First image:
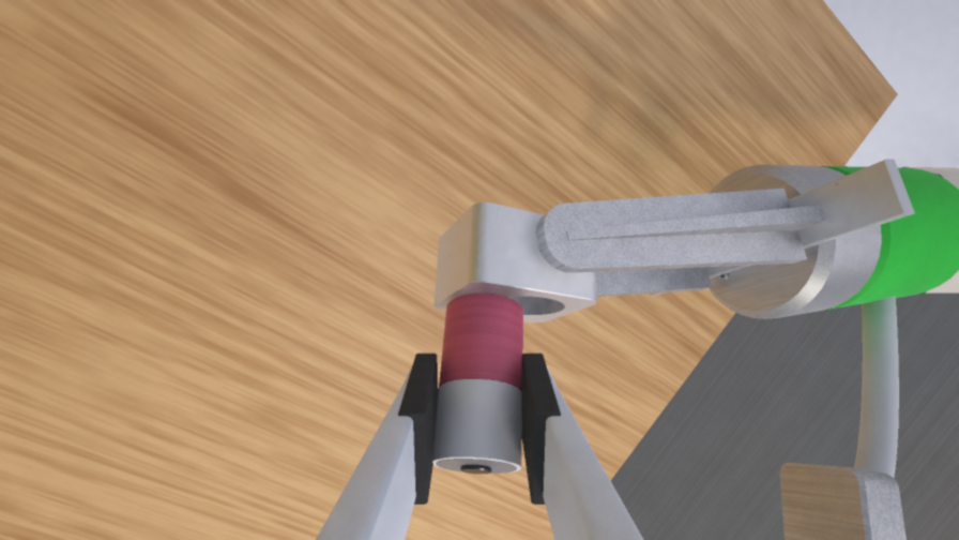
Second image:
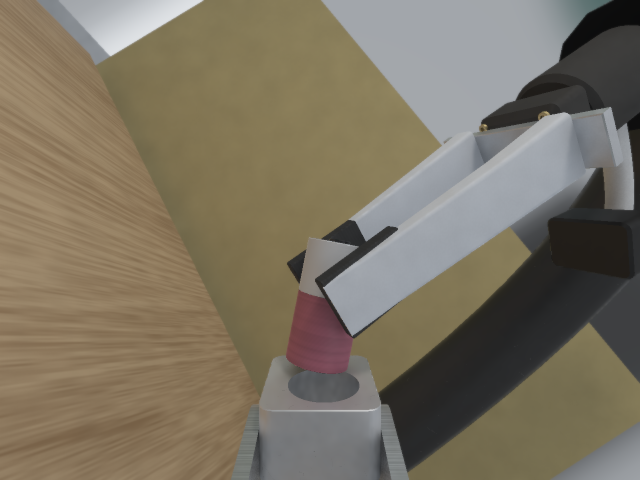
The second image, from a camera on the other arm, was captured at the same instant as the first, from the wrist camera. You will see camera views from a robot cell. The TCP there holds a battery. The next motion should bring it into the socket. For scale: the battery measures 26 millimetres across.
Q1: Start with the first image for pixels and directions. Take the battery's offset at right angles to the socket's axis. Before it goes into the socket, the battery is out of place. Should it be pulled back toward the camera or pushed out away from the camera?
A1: Pushed out

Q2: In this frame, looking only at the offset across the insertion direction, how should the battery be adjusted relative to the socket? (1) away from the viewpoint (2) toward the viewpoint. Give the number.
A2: 1

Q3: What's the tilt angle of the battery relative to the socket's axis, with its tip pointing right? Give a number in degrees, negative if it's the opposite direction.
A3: 0

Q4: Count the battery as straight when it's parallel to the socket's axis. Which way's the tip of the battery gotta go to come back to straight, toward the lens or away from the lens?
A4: Toward

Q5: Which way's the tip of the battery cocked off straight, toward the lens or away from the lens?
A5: Away
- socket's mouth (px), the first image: x=525, y=306
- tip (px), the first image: x=484, y=310
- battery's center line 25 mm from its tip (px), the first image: x=480, y=382
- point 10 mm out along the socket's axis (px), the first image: x=524, y=335
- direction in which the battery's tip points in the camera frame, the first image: [0.06, -0.86, 0.50]
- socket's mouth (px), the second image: x=323, y=383
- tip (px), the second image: x=316, y=361
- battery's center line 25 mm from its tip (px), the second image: x=328, y=302
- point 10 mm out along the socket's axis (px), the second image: x=323, y=358
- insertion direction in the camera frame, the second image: [0.00, 1.00, 0.08]
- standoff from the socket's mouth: 3 mm
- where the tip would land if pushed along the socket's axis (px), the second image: x=316, y=368
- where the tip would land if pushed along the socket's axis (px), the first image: x=485, y=302

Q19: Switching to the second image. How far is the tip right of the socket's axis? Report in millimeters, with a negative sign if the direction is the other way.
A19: -3
